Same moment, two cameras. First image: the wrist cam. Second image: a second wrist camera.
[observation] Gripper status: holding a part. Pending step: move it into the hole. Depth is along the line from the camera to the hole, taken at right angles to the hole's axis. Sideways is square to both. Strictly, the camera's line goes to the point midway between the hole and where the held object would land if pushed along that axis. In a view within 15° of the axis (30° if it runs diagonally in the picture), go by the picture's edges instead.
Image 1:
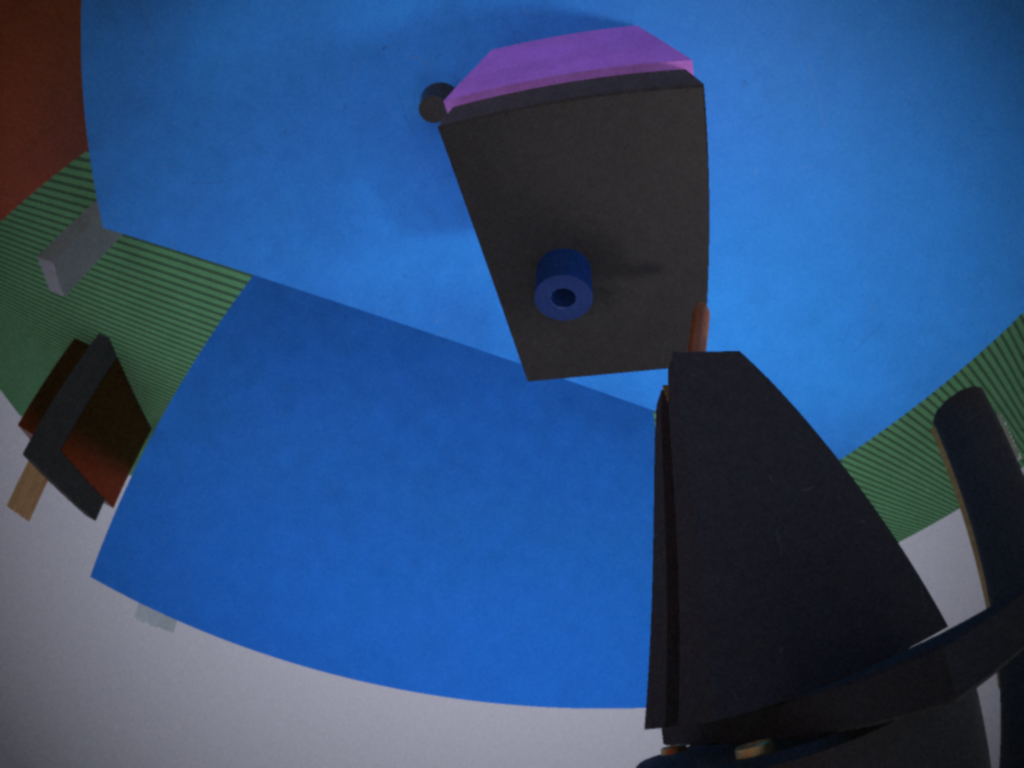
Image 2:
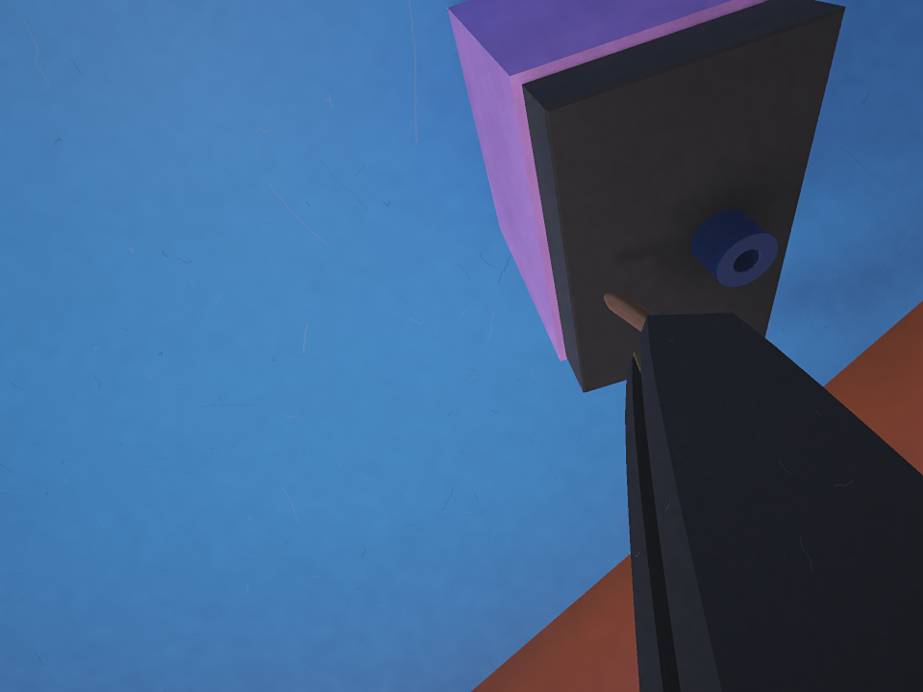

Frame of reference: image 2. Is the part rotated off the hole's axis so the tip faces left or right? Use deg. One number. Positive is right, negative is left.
-16
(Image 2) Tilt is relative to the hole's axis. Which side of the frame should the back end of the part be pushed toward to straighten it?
Left
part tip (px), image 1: (702, 306)
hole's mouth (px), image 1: (563, 298)
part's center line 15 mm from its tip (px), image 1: (697, 345)
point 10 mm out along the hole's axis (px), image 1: (562, 322)
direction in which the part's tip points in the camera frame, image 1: [0.35, -0.79, 0.50]
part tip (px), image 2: (608, 296)
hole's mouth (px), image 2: (746, 261)
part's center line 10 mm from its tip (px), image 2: (634, 314)
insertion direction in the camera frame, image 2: [-0.17, -0.67, 0.72]
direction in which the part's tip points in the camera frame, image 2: [-0.42, -0.52, 0.75]
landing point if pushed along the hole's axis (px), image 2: (604, 289)
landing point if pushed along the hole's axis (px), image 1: (700, 299)
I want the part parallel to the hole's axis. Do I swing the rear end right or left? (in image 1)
right
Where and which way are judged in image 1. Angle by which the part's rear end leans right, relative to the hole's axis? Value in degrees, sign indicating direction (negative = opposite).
-16
